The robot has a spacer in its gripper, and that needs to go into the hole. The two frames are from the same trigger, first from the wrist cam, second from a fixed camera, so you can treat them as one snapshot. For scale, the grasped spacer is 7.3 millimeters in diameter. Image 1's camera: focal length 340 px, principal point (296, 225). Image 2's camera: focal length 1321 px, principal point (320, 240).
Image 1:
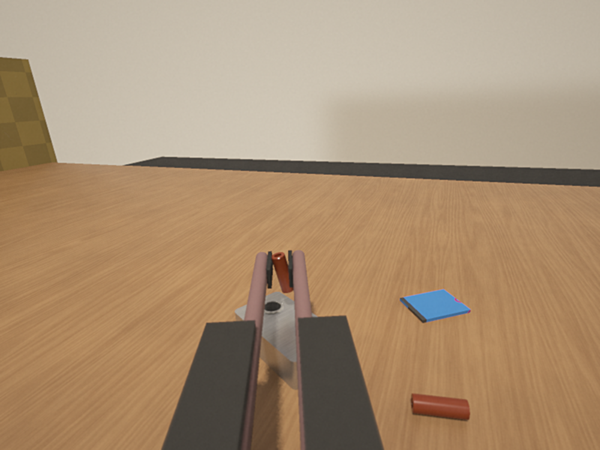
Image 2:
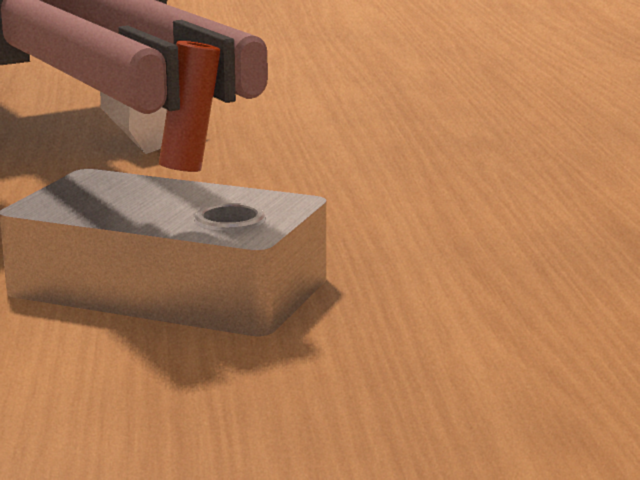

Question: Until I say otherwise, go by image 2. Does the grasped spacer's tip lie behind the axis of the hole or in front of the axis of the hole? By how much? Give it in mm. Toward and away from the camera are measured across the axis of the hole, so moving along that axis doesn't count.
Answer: 4.0 mm in front
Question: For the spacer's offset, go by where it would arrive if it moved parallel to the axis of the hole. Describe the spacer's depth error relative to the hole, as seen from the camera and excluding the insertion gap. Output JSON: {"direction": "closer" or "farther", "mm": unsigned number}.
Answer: {"direction": "closer", "mm": 4.0}
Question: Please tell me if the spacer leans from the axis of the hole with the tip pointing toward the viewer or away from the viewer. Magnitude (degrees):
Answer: 6.2 deg toward
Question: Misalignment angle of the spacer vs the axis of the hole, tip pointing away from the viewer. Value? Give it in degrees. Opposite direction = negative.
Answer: -6.2
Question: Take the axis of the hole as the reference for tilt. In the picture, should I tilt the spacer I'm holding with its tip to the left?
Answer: No
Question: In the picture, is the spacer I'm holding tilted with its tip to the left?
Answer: Yes
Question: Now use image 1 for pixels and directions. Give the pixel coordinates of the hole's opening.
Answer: (272, 306)
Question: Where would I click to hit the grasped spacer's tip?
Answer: (288, 289)
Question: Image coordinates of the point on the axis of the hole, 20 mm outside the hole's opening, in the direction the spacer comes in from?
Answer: (269, 273)
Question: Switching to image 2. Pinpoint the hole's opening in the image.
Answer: (229, 213)
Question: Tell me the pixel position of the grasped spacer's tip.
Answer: (180, 166)
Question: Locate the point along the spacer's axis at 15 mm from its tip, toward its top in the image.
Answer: (193, 79)
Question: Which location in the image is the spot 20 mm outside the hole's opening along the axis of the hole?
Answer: (226, 101)
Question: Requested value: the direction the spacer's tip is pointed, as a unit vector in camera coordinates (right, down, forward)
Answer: [-0.17, 0.96, 0.22]
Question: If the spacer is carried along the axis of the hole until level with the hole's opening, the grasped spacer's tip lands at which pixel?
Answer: (182, 222)
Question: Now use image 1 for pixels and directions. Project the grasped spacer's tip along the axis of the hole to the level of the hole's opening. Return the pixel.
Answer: (289, 305)
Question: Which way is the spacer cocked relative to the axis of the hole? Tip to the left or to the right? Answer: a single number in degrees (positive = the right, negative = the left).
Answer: 12.3
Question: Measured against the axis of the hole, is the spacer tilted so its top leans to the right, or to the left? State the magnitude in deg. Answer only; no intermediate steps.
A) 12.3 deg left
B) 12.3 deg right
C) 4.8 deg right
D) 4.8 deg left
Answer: A
